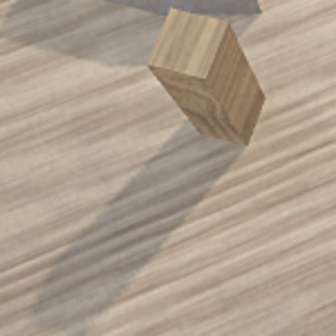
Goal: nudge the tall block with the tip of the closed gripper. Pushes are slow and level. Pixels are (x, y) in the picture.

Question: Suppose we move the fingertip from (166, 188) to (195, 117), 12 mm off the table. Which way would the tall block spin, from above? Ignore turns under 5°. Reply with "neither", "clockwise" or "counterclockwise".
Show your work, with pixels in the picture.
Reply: In the picture, it goes mostly up.
The center of mass is at (212, 83). Projected to the push's height, it's at (226, 105).
The push's line passes left of the center of mass.
Pushing up, left of the center of mass, turns it clockwise.
Answer: clockwise
